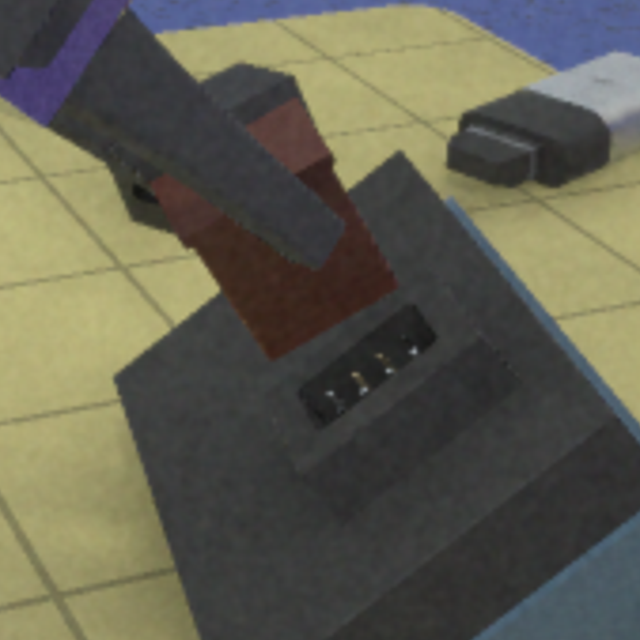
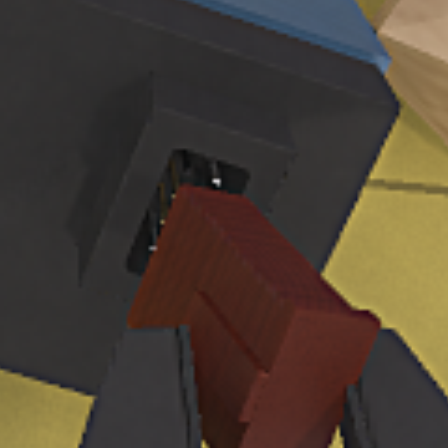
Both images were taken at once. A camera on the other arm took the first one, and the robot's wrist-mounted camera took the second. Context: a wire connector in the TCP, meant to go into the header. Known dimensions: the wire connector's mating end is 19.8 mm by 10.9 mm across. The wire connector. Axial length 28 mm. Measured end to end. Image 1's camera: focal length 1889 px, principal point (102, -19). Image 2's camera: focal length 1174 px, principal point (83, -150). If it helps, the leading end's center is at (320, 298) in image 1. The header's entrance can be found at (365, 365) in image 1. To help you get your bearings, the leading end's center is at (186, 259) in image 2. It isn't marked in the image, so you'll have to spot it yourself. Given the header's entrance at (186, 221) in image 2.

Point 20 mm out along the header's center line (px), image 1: (278, 266)
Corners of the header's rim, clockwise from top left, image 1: (295, 390), (412, 299), (439, 339), (317, 434)
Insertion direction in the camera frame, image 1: [0.61, 0.72, 0.33]
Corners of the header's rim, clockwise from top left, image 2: (174, 145), (252, 171), (198, 293), (121, 269)
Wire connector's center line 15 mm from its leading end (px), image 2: (242, 330)
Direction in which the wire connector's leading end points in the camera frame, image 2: [-0.35, -0.22, 0.91]
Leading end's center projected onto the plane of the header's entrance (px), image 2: (178, 210)
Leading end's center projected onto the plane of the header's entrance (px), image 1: (369, 354)
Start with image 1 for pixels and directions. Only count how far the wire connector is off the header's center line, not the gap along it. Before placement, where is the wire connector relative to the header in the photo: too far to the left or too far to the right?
It's too far to the right.
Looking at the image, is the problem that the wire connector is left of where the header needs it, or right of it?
It's right of it.
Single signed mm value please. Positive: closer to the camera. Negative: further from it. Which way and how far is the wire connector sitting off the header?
-1.5
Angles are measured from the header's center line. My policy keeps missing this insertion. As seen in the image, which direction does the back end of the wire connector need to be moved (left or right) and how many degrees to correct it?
Left, 6 degrees
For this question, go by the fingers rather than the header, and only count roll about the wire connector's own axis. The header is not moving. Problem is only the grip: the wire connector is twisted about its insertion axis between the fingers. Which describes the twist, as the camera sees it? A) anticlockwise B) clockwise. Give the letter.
B
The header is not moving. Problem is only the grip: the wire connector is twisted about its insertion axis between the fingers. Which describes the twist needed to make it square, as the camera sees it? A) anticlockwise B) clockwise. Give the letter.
A
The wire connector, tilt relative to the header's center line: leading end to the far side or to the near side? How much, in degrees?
19° to the far side
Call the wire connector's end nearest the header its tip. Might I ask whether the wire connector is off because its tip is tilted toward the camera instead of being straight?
No
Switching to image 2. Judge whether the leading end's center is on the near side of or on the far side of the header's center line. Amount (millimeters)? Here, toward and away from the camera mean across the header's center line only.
1.9 mm to the near side
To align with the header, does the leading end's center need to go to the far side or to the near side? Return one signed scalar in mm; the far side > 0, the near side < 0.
1.9
